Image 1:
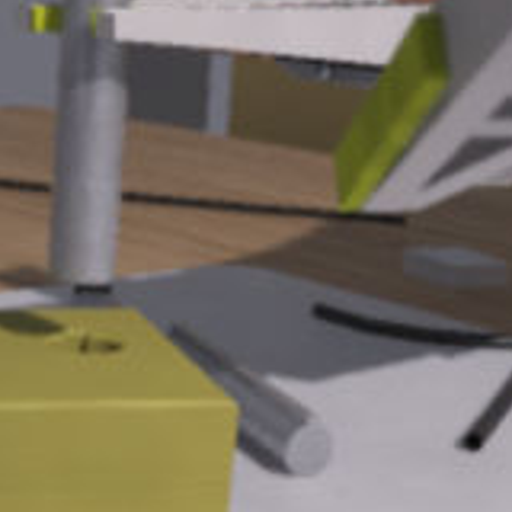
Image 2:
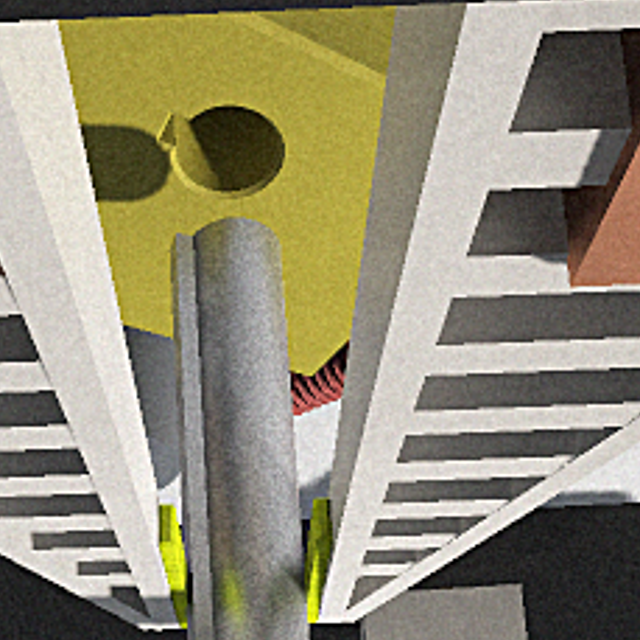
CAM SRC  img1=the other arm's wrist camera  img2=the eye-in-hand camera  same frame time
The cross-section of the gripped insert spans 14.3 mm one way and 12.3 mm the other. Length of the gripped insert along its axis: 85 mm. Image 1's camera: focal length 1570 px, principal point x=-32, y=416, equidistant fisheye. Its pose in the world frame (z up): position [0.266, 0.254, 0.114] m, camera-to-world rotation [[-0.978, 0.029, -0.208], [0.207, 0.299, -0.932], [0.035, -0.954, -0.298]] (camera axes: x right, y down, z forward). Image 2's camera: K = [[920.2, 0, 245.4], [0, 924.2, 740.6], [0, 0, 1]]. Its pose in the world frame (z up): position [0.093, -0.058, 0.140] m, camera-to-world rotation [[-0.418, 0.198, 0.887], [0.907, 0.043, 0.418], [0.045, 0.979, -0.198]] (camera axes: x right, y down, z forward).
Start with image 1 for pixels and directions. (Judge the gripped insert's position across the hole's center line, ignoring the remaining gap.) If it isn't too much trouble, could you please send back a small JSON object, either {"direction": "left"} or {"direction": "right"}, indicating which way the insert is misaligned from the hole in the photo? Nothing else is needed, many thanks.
{"direction": "left"}

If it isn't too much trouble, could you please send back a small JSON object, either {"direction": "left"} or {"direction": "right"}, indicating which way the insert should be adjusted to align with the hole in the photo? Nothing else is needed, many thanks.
{"direction": "right"}

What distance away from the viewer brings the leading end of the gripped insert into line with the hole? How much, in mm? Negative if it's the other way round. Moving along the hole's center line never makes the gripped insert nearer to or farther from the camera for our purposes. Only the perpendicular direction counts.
1.5

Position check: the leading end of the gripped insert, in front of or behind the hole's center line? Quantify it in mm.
In front, 1.5 mm

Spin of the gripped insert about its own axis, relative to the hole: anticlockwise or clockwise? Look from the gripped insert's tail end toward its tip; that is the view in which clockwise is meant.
Anticlockwise

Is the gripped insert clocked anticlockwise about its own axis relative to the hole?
Yes
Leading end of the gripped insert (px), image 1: x=80, y=276
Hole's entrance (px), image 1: x=84, y=343
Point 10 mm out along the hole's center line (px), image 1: x=87, y=289
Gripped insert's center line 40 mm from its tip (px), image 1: x=94, y=55
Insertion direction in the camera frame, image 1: [-0.04, 0.95, 0.30]
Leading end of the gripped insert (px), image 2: x=233, y=251
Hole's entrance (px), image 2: x=227, y=155
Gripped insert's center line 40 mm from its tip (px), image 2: x=251, y=541
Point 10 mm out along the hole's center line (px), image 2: x=231, y=222
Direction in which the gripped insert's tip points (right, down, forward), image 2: [-0.06, -0.98, 0.20]
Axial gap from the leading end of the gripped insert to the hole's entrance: 12.7 mm
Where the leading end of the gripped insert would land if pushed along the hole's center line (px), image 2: x=229, y=168
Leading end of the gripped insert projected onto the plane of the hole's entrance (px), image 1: x=76, y=344

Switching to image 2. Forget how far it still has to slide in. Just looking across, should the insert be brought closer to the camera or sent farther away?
closer

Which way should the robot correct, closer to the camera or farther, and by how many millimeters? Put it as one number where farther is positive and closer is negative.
-2.0 mm

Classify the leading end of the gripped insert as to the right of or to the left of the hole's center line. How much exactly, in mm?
Right, 0.1 mm
